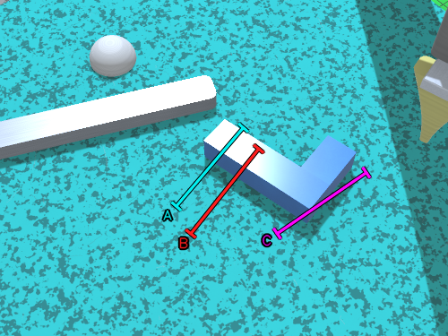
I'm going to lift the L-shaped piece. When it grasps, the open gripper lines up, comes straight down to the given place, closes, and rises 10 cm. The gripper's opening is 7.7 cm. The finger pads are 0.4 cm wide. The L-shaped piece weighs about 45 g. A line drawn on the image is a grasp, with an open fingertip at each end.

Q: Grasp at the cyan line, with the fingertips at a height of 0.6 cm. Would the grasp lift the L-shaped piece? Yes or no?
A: Yes
